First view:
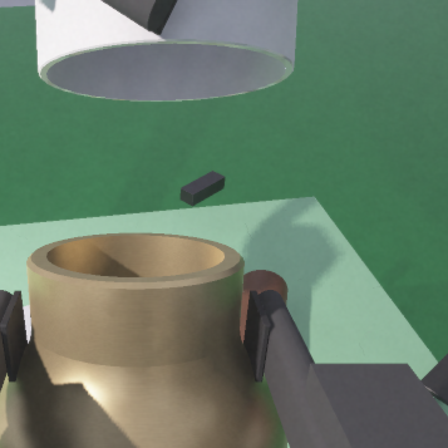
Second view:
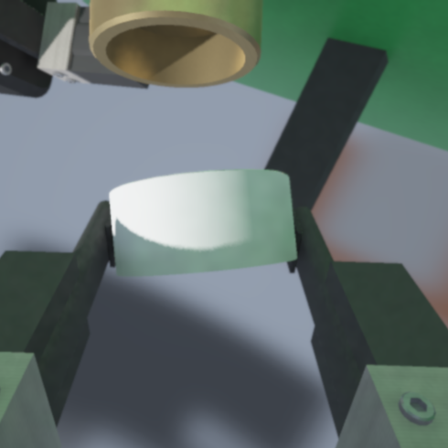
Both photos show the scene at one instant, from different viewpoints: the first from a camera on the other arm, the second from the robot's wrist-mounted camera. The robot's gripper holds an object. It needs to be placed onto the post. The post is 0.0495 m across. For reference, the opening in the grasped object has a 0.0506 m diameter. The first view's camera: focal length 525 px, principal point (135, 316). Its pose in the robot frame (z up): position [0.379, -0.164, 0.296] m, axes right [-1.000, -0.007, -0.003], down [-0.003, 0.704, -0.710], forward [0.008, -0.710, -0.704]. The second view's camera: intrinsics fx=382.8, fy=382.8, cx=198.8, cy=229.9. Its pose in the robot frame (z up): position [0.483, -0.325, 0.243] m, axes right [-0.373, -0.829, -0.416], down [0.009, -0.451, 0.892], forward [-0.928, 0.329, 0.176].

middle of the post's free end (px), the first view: (135, 253)
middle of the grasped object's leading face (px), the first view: (164, 78)
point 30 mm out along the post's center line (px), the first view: (135, 113)
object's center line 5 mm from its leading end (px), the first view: (164, 53)
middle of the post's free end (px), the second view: (176, 59)
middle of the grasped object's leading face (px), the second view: (199, 187)
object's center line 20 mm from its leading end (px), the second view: (205, 252)
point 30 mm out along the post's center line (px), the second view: (172, 161)
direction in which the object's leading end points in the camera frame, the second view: [-0.09, -0.99, 0.04]
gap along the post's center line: 37.2 mm
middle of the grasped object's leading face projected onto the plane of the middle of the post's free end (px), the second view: (203, 65)
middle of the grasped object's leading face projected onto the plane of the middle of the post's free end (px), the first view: (161, 247)

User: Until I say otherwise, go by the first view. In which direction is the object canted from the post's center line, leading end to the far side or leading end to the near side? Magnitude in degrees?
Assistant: near side, 8 degrees

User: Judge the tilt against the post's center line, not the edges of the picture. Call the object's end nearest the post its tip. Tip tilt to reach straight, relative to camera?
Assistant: 8° away from the camera.

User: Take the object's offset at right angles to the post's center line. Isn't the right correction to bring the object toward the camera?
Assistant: Yes

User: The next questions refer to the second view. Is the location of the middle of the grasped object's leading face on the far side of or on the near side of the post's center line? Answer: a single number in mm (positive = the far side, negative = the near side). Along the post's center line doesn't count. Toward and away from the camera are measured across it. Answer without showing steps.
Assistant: 3.2

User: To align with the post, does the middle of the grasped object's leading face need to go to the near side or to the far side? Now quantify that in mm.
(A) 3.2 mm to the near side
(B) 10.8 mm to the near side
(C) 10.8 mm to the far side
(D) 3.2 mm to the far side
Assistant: A
